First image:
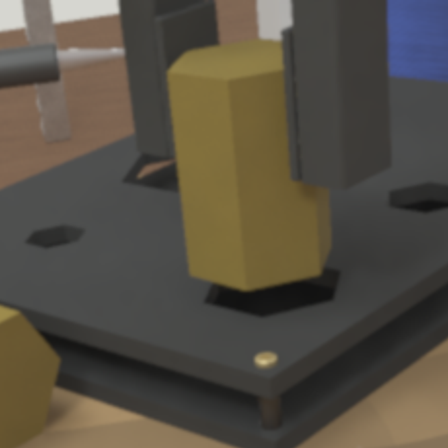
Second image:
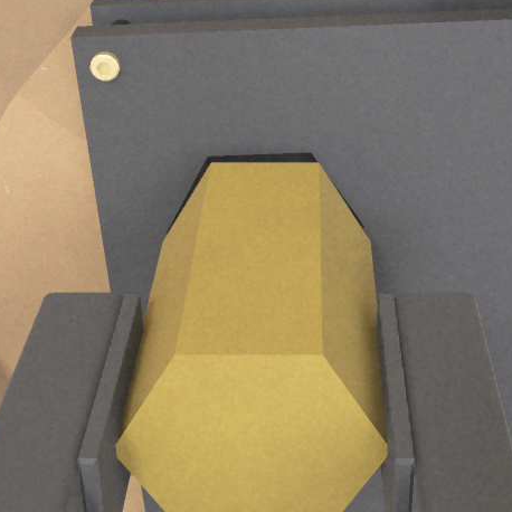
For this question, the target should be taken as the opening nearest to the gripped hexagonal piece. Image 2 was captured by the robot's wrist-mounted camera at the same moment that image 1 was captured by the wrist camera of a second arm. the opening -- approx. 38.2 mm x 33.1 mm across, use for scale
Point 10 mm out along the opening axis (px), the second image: [262, 260]
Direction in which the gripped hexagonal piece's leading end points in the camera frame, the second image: [0.00, -0.41, 0.91]
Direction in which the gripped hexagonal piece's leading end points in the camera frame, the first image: [0.11, 0.85, 0.51]
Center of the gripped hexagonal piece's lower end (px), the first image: [261, 260]
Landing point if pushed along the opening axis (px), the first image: [263, 289]
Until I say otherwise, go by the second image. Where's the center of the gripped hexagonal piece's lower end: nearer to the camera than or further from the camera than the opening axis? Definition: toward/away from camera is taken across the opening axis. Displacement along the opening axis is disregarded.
Nearer
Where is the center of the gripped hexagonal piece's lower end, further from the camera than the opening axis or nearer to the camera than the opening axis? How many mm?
Nearer, 3 mm
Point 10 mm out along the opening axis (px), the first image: [270, 249]
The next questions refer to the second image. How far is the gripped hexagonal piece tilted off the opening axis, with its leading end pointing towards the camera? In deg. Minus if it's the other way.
0
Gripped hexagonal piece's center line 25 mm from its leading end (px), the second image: [260, 330]
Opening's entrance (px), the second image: [264, 230]
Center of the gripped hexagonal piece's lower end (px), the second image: [266, 241]
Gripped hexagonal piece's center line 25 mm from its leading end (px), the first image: [253, 163]
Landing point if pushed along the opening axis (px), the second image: [268, 217]
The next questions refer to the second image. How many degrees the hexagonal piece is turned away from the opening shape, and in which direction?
3° clockwise
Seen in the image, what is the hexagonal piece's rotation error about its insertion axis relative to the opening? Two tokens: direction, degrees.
clockwise 3
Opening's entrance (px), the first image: [273, 286]
